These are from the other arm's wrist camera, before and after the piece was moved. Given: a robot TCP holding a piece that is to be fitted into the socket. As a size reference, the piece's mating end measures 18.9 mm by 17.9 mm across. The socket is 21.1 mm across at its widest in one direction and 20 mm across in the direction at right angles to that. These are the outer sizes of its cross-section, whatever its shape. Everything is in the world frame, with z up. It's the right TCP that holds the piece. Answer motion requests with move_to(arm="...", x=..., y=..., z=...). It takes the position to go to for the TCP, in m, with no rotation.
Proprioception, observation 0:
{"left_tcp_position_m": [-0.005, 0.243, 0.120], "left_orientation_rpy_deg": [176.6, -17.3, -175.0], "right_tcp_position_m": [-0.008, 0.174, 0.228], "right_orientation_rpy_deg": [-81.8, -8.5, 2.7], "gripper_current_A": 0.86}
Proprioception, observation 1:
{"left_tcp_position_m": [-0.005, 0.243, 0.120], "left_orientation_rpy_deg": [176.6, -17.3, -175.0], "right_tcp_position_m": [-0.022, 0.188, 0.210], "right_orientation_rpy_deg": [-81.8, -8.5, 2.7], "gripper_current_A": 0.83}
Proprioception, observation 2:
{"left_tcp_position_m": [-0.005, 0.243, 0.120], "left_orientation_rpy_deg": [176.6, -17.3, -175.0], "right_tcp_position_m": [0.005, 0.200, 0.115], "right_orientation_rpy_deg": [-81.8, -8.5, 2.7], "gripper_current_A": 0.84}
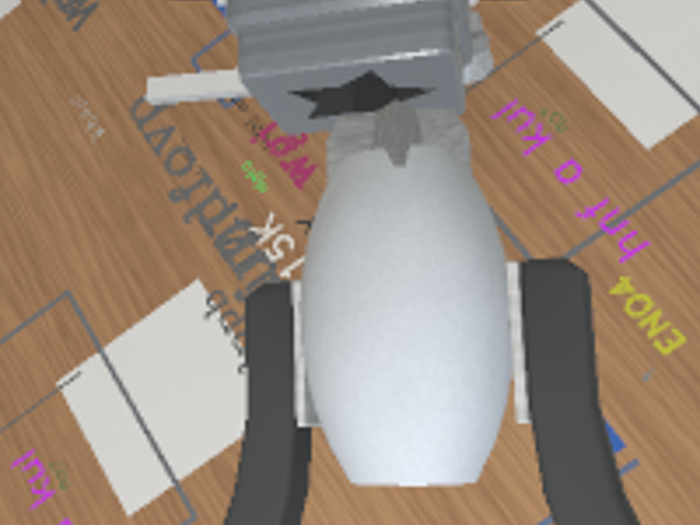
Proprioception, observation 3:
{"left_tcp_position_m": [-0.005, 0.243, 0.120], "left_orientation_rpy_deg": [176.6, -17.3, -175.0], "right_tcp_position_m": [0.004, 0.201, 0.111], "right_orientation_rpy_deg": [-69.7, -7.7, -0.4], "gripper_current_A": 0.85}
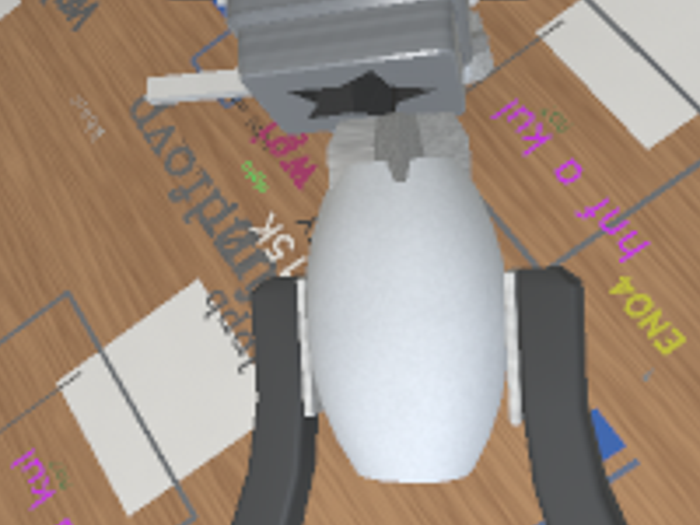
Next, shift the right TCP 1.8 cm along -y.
move_to(arm="right", x=0.004, y=0.183, z=0.111)

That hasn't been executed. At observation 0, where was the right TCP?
[-0.008, 0.174, 0.228]

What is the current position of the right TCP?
[0.004, 0.201, 0.111]
